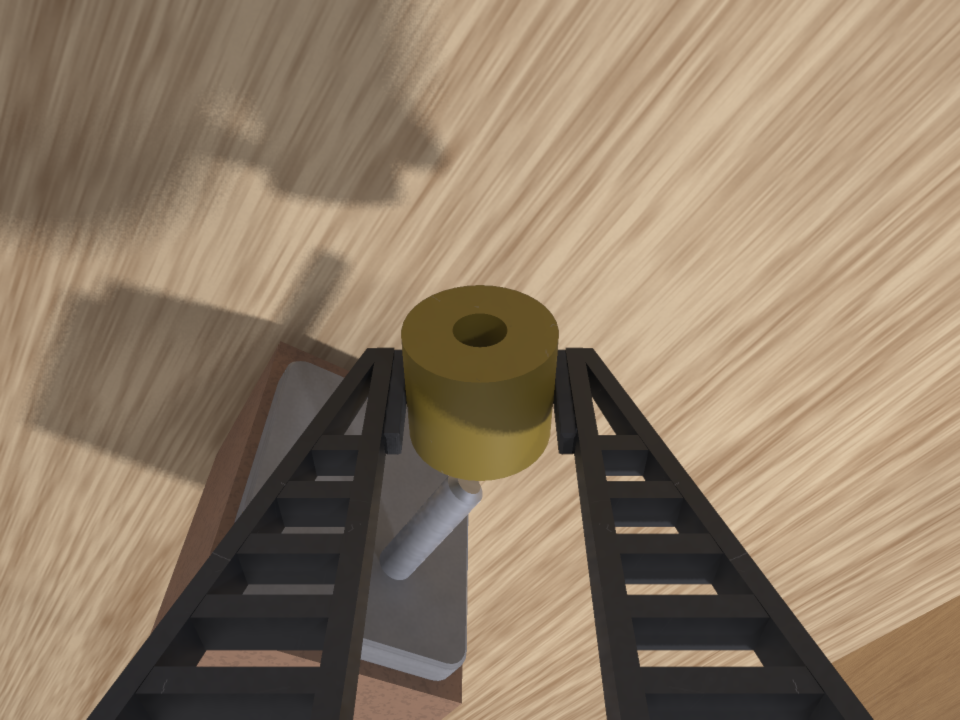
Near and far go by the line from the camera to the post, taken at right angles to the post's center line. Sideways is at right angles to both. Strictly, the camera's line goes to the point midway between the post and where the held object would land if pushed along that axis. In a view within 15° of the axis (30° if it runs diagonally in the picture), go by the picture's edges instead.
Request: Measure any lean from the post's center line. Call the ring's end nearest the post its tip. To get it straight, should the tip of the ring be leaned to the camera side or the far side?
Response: Lean it 17.3° to the camera side.
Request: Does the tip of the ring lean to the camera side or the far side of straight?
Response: It leans to the far side, by 17.3°.
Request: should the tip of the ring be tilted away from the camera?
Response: no
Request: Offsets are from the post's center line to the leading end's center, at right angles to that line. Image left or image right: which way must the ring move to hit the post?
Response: Image right
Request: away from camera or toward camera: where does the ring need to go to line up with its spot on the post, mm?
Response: away from camera, 2.7 mm
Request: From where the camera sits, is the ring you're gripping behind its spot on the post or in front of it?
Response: In front
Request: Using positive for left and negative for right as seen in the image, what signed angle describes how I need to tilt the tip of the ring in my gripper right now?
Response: 26.9°
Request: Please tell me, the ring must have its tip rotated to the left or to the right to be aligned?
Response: To the left.
